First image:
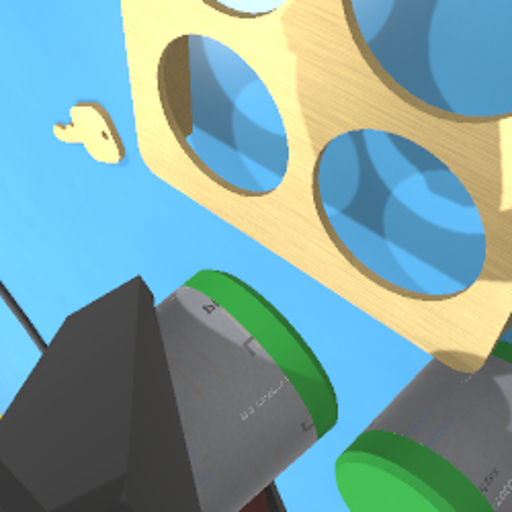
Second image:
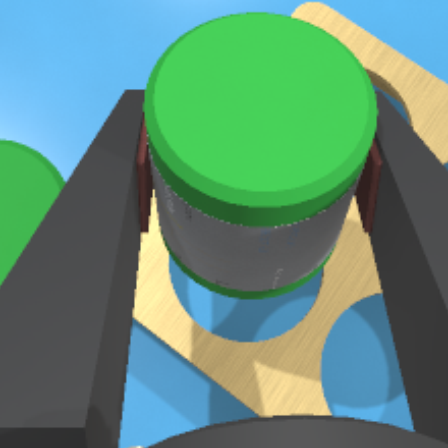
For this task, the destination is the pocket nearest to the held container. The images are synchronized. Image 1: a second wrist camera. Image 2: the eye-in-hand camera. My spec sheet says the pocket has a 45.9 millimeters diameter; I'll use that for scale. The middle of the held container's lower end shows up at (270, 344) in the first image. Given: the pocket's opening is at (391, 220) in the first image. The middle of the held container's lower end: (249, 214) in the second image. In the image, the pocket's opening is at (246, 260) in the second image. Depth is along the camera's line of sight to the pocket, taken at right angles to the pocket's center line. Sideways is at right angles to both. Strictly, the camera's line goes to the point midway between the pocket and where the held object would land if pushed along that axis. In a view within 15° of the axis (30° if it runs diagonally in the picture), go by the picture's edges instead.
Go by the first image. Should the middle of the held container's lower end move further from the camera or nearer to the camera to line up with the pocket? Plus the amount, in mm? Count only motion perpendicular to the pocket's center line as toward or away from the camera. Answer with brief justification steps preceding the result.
The first image: leading end at (270, 344), pocket at (391, 220)
The second image: leading end at (249, 214), pocket at (246, 260)
Let g be the gap along the axis, d the offset away from the first image's camera, and s the offset downward in the first image
s ≈ 1.9 mm
In the first image it looks 35.2 mm out along the axis: 0.78 g + 0.63 d = 35.2
In the second image it looks -4.9 mm across the axis (right is positive): -0.87 d - 0.49 s = -4.9
Solving: g = 41.4 mm, d = 4.6 mm
Answer: Nearer, 4.6 mm
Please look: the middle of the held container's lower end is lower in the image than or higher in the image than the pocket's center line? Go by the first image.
Lower
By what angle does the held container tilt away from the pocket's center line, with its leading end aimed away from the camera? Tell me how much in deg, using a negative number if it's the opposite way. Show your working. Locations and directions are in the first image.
Leading end at (270, 344)
20 mm back along its center line: (200, 403)
If it were straight, that would be at (206, 403)
The difference has a component of 6.2 px further from the camera
At about 1.64 px/mm, that's 6.2 / 1.64 = 3.8 mm
Its rear end leans asin(3.8 / 20) = 11° that way, so its leading end points nearer to the camera
Answer: -11
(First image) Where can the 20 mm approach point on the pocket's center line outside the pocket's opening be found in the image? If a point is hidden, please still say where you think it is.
(336, 271)
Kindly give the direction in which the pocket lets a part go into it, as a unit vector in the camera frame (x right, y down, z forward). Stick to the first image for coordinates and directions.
[0.71, -0.62, 0.32]
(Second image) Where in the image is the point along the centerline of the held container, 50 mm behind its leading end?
(260, 99)
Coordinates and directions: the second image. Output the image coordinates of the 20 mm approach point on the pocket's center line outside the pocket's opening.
(255, 245)
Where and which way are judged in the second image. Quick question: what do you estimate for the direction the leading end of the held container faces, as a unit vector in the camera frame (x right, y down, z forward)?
[-0.02, 0.56, 0.83]
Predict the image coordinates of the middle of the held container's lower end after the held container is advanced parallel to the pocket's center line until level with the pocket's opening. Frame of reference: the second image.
(233, 250)
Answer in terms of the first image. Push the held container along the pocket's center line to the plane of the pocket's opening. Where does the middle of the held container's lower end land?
(387, 234)
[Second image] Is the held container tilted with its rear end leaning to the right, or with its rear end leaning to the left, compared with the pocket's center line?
Left
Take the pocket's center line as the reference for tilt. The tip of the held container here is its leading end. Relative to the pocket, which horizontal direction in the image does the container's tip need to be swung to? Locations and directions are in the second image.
Left
